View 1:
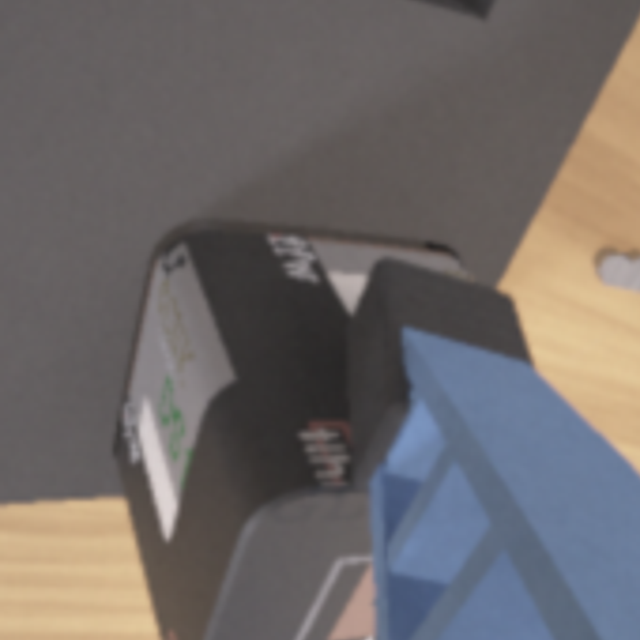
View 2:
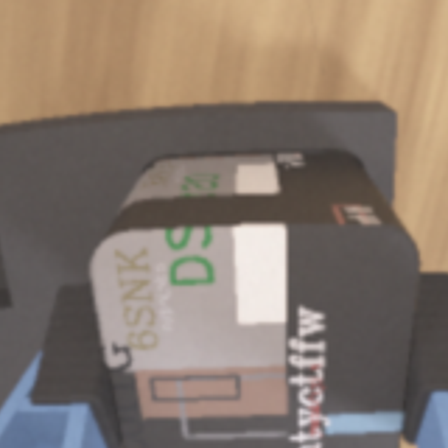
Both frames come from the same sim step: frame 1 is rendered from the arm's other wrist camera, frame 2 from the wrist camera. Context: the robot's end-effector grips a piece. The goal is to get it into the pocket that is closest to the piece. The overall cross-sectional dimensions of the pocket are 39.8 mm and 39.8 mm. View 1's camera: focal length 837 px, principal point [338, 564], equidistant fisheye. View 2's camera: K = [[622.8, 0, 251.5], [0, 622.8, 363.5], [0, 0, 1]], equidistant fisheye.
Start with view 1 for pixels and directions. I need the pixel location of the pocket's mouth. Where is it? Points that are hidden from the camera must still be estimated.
[282, 361]
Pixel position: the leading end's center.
[284, 368]
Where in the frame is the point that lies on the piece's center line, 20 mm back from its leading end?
[336, 485]
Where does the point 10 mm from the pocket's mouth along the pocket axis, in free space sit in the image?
[306, 415]
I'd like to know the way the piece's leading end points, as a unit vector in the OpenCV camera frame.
[-0.33, -0.79, 0.51]
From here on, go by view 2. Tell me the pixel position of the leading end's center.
[255, 261]
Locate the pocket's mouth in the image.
[255, 257]
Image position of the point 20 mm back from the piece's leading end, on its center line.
[257, 311]
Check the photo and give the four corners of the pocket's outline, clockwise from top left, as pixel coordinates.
[136, 156], [368, 148], [359, 348], [158, 355]
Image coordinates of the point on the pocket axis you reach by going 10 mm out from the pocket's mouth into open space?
[256, 279]
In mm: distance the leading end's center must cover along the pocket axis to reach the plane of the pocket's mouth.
1.4 mm
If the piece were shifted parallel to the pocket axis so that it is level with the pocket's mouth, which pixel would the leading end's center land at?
[255, 258]
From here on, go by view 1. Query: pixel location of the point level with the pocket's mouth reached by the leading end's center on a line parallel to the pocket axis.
[281, 361]
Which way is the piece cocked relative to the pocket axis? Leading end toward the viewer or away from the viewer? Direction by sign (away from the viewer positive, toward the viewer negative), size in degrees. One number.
0
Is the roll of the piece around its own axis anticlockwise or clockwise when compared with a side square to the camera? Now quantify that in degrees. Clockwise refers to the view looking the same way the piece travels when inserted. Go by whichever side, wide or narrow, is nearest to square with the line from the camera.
clockwise, 34 degrees
